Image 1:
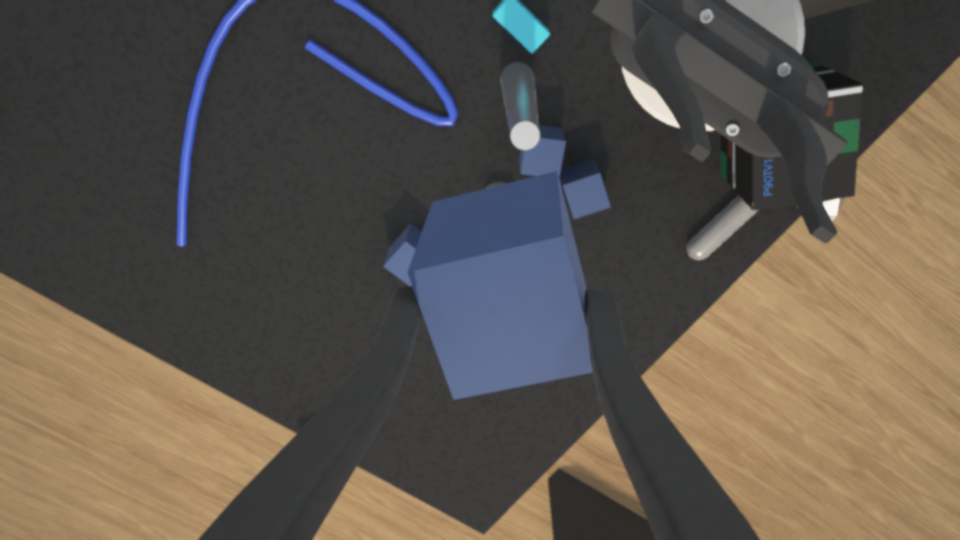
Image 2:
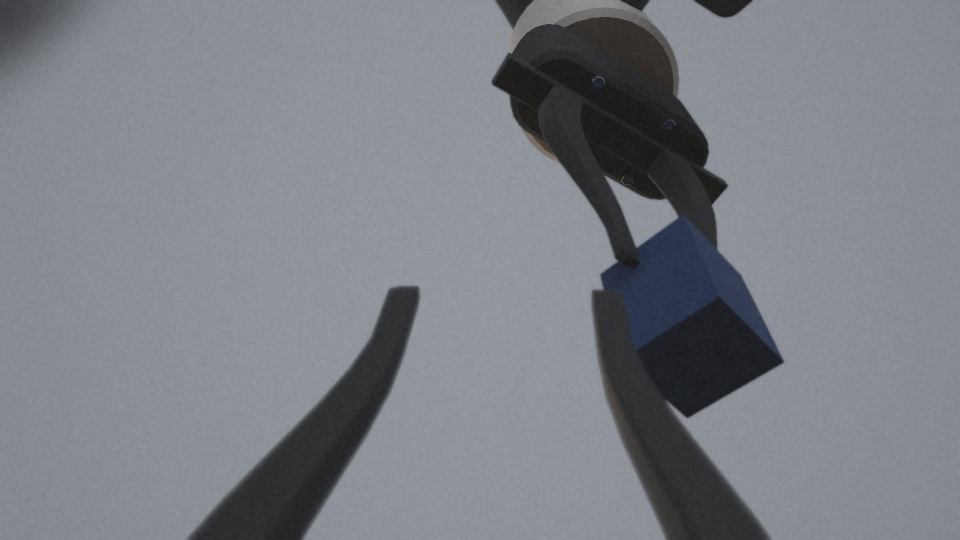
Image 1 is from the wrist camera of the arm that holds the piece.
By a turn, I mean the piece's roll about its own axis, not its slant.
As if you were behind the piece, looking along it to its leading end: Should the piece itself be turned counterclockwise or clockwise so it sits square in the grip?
Clockwise
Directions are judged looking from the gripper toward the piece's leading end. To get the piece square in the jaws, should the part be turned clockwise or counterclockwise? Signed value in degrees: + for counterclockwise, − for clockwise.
-15.0
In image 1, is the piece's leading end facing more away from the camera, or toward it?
Away
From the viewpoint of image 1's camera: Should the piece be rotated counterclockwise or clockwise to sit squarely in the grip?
Clockwise
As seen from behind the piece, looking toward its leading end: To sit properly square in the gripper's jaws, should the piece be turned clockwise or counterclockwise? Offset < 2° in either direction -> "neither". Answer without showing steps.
Clockwise
